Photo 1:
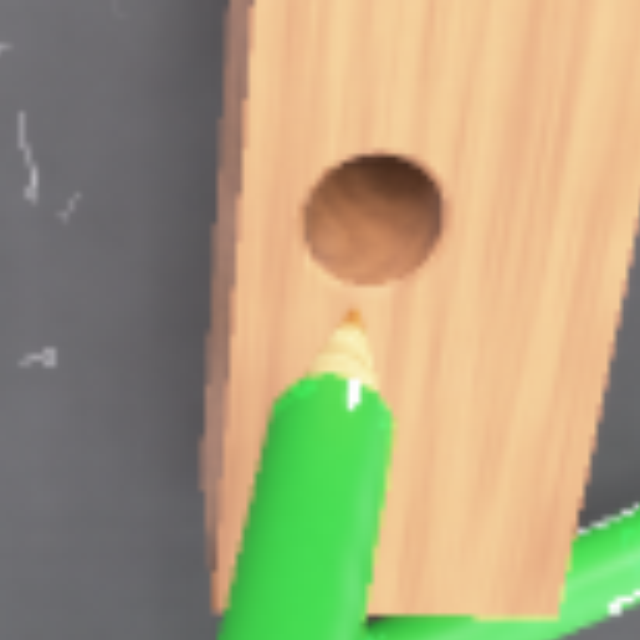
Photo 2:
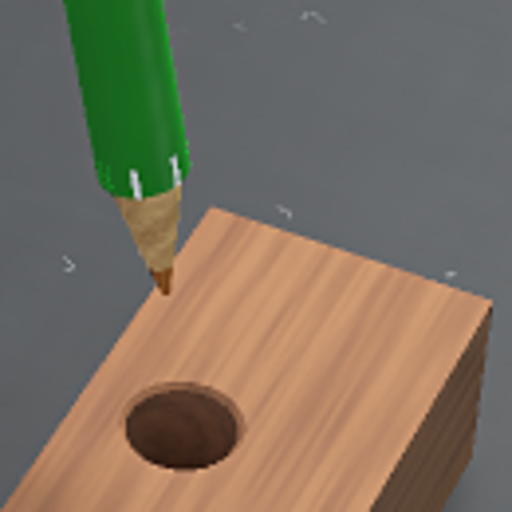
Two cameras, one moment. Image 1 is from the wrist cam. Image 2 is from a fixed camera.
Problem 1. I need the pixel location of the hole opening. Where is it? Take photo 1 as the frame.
(374, 225)

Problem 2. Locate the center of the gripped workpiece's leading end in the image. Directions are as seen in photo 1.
(354, 313)

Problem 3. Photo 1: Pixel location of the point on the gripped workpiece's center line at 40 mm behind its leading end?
(303, 572)

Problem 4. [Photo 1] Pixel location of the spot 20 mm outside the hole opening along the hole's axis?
(395, 332)

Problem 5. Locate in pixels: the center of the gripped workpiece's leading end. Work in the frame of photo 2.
(165, 292)

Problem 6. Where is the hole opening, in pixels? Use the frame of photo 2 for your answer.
(182, 425)

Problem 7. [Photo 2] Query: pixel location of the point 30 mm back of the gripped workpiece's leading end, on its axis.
(130, 98)

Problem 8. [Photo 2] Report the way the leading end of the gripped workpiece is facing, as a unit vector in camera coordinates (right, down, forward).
[0.16, 0.77, 0.61]

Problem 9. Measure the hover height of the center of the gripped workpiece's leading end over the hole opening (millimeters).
19.7 mm

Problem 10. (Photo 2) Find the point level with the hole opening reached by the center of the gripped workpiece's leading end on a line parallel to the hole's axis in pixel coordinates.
(158, 406)

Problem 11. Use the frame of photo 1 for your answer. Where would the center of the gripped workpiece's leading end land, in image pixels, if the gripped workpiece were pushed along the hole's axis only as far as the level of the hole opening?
(336, 208)

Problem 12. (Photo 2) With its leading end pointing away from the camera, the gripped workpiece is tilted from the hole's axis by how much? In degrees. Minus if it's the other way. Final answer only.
-3

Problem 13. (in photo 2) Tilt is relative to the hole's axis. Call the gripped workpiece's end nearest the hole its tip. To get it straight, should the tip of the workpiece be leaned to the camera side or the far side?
Lean it 3° to the far side.

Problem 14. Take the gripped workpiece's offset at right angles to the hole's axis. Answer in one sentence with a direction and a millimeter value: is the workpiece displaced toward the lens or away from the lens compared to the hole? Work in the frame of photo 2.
It is displaced 3.1 mm away from the lens.

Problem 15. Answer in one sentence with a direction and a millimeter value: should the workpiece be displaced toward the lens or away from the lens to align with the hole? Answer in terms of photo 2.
It should be displaced 3.1 mm toward the lens.

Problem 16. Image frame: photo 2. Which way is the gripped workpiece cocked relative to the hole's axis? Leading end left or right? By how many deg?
Right, 11 degrees

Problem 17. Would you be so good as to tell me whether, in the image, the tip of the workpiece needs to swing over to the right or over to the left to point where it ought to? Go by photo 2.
It needs to swing 11° over to the left.

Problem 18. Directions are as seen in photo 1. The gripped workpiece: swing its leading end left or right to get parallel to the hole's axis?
Left

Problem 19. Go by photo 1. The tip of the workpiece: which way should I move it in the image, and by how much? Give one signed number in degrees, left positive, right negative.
11°
